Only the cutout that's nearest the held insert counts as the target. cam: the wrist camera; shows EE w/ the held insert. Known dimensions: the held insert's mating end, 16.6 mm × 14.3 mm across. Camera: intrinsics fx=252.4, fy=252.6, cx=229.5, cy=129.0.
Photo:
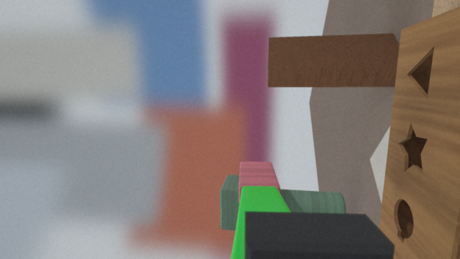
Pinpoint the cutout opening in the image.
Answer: x=403, y=218
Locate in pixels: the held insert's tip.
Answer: x=342, y=208
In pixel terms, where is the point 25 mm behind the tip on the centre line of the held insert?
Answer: x=287, y=204
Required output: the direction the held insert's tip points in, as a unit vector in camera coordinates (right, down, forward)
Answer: [0.99, 0.02, -0.15]
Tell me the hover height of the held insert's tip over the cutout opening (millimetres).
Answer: 23.8
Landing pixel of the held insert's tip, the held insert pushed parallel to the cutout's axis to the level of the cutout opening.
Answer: x=396, y=211
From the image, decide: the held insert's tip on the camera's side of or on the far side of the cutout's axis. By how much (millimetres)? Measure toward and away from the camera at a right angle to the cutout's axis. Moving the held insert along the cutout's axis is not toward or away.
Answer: 4.9 mm to the far side
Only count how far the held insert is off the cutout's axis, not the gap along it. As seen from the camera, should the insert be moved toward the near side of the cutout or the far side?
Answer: near
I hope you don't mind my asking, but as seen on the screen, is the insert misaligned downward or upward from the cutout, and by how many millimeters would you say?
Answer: Upward, 2.6 mm
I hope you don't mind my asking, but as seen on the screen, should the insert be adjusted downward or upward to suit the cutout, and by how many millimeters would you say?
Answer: Downward, 2.6 mm
